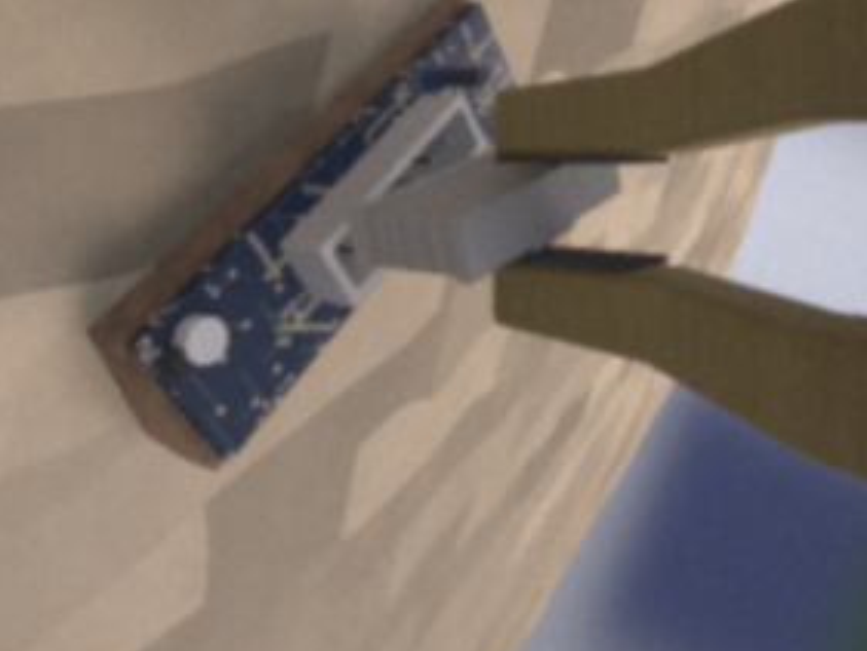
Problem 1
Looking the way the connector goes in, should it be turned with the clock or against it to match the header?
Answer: Against it
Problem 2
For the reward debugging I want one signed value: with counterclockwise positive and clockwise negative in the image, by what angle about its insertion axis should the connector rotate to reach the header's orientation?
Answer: 22°
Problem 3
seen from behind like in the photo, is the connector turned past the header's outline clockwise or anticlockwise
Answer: clockwise
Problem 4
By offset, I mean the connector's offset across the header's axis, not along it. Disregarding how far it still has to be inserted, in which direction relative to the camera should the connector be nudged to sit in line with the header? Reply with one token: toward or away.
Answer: away
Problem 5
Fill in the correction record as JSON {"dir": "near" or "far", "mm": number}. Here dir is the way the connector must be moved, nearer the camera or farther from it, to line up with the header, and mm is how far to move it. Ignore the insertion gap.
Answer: {"dir": "far", "mm": 5}
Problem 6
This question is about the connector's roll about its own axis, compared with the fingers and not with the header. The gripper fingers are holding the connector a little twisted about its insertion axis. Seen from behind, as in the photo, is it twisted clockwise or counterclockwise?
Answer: Counterclockwise
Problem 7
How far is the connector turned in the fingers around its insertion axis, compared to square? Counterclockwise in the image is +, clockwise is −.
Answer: 15°
